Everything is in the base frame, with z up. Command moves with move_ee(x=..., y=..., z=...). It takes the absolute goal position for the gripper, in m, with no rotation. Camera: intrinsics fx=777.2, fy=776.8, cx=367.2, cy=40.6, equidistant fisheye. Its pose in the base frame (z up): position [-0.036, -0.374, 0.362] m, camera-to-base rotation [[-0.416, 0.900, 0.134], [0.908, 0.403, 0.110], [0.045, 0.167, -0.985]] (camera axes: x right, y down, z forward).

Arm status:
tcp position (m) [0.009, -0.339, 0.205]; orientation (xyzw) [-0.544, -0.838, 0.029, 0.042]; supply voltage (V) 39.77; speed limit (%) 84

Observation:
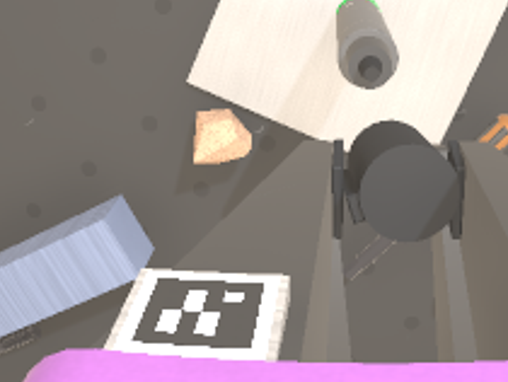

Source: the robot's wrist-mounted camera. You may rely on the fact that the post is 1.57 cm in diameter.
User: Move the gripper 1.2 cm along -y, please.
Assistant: move_ee(x=0.009, y=-0.351, z=0.205)
